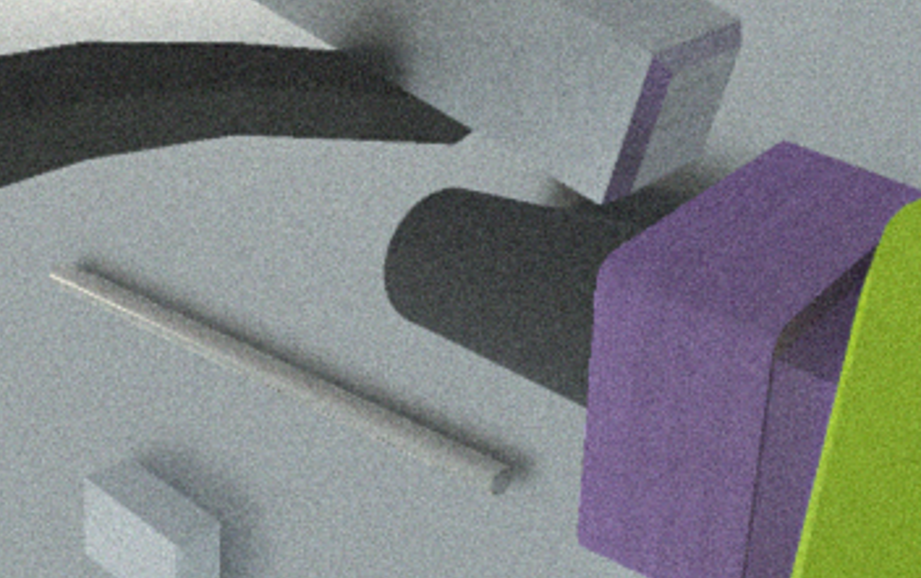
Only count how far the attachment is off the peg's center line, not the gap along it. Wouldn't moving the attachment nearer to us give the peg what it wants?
No
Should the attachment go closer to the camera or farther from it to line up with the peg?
Farther
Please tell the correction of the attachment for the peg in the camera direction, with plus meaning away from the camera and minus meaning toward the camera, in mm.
+3.8 mm
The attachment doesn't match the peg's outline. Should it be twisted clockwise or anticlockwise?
clockwise
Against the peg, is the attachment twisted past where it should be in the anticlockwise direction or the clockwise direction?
anticlockwise
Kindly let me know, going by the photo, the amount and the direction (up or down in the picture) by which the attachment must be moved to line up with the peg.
Up, 13.4 mm
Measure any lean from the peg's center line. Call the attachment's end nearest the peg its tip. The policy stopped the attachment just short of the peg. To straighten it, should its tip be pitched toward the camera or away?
Its tip should be pitched toward the camera.
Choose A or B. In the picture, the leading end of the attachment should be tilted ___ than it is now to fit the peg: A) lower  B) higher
B
